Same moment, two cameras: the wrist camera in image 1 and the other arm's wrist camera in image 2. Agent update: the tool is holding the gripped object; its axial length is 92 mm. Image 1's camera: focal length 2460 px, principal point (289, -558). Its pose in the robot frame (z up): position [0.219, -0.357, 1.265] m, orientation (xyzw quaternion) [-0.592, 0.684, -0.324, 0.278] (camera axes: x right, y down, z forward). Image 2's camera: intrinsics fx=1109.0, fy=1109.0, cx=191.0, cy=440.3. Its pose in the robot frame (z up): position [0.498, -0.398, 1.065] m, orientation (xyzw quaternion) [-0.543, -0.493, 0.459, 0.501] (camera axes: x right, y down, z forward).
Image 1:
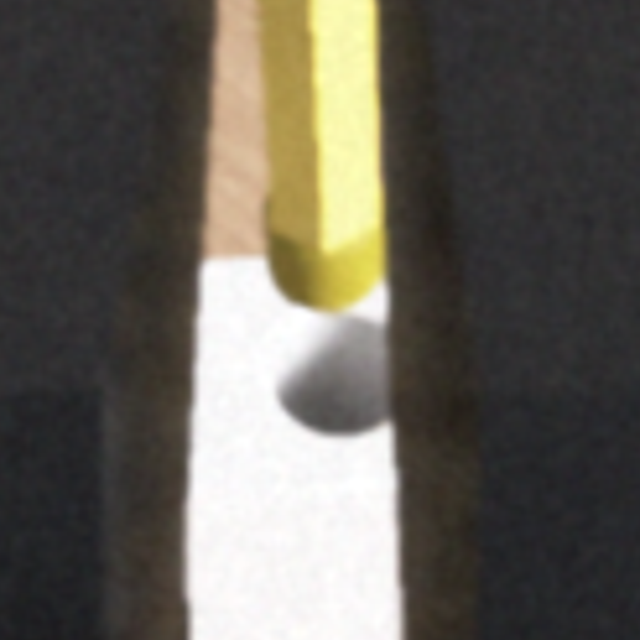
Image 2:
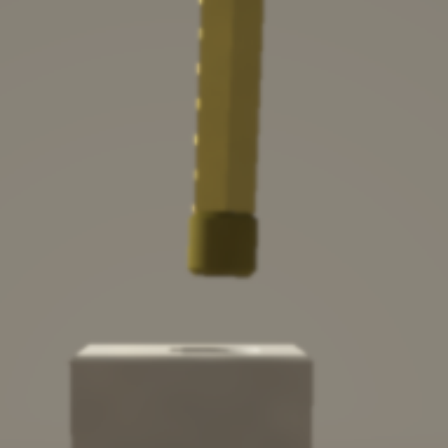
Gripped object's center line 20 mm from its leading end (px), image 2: (227, 135)
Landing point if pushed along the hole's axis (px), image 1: (324, 348)
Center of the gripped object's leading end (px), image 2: (221, 276)
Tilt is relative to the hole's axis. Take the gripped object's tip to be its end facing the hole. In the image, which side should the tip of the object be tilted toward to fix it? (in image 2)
Right
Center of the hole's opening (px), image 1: (338, 368)
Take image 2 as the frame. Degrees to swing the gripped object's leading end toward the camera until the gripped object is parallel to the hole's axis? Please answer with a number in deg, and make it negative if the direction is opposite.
+1
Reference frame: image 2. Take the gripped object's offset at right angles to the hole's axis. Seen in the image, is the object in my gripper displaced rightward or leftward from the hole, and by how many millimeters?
Rightward, 1.1 mm
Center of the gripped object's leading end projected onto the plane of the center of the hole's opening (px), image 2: (221, 350)
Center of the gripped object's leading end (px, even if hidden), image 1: (325, 271)
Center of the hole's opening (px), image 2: (213, 349)
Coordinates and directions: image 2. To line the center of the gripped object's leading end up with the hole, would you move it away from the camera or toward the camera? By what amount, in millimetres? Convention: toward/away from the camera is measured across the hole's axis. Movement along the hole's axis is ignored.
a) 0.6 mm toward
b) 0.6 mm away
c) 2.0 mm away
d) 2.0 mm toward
c
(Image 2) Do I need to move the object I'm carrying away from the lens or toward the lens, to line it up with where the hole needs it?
I need to move it away from the lens.
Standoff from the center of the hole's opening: 10.9 mm
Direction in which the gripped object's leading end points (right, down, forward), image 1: [0.04, 0.82, 0.57]
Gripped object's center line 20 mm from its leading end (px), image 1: (317, 115)
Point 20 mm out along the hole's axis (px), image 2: (214, 214)
